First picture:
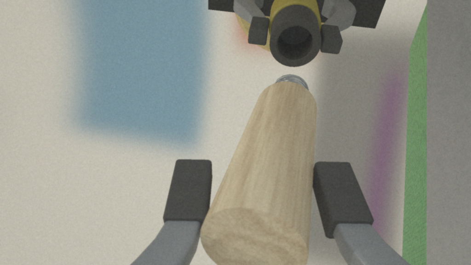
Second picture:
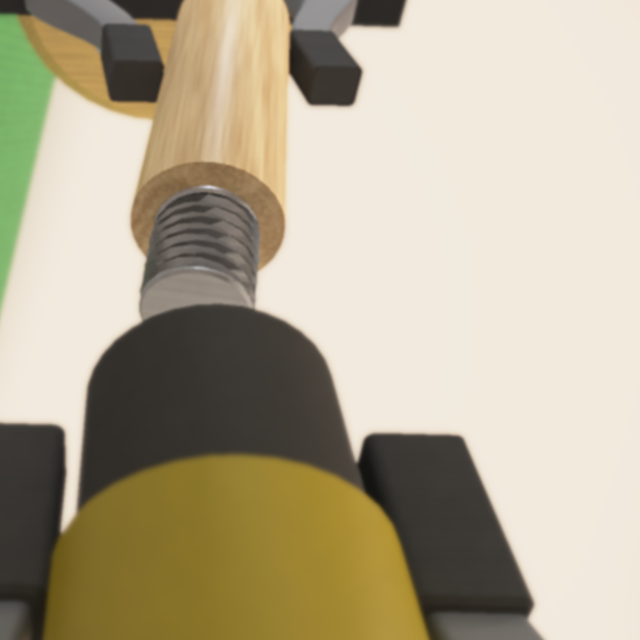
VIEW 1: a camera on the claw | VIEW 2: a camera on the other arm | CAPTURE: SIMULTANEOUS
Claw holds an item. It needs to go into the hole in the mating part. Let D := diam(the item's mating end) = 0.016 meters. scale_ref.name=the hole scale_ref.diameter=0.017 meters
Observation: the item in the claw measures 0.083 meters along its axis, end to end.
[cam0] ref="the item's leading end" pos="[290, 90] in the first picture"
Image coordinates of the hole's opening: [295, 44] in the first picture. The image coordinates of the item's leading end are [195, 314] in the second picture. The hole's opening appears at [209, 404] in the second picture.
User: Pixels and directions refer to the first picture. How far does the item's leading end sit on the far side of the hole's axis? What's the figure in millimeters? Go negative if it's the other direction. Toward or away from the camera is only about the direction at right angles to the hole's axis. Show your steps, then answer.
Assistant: The first picture: tip at [290, 90], hole at [295, 44]
The second picture: tip at [195, 314], hole at [209, 404]
Let g be the gap along the axis, d the offset away from the first picture's camera, and s the offset to the right in the first picture
s ≈ -2.4 mm
In the first picture it looks 19.4 mm out along the axis: 0.41 g + 0.91 d + 0.02 s = 19.4
In the second picture it looks 12.0 mm out along the axis: 0.67 g - 0.7 d + 0.25 s = 12.0
Solving: g = 28.0 mm, d = 8.8 mm
Answer: +8.8

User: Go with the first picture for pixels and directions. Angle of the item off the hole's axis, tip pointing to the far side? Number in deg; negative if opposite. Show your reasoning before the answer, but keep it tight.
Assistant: Tip at [290, 90]
50 mm back along its center line: [274, 156]
If it were straight, that would be at [290, 179]
The difference has a component of 19.8 px to the near side
At about 2.27 px/mm, that's 19.8 / 2.27 = 8.7 mm
Its rear end leans asin(8.7 / 50) = 10° that way, so its tip points to the far side
Answer: +10

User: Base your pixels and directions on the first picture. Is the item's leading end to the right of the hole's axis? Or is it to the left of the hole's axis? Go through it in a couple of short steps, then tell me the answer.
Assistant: Tip at [290, 90], hole at [295, 44]
Gap along the axis ≈ 27.8 mm
Pushed straight in, it lands at [290, 61]
Its miss has a component of 4.9 px left
Scale that way ≈ 2.07 px/mm
Offset = 4.9 / 2.07 = 2.4 mm
Answer: Left

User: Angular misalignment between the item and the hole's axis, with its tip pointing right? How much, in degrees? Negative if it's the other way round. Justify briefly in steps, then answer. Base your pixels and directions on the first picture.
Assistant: Tip at [290, 90]
50 mm back along its center line: [274, 156]
If it were straight, that would be at [290, 179]
The difference has a component of 15.5 px left
At about 3.35 px/mm, that's 15.5 / 3.35 = 4.6 mm
Its rear end leans asin(4.6 / 50) = 5° that way, so its tip points right
Answer: +5

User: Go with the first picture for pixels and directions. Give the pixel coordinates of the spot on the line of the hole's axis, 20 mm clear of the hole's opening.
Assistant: [295, 63]

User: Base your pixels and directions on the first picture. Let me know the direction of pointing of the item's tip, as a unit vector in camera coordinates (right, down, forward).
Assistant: [0.25, -0.50, 0.83]

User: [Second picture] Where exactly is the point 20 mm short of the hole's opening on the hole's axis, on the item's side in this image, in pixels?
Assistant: [198, 290]

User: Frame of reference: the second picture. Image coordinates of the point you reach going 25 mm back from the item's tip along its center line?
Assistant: [210, 200]

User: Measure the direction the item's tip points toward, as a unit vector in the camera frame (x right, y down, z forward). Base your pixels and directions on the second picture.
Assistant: [-0.14, 0.69, -0.71]

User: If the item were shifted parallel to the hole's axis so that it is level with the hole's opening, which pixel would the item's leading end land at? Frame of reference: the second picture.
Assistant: [207, 469]

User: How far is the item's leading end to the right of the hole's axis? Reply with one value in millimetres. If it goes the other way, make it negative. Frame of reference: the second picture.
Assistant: -0.7

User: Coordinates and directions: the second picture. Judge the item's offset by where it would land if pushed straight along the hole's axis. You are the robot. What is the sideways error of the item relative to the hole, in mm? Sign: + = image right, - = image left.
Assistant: -0.7 mm

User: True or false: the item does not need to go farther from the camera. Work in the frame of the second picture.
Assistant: True

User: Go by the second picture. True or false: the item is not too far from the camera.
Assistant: False
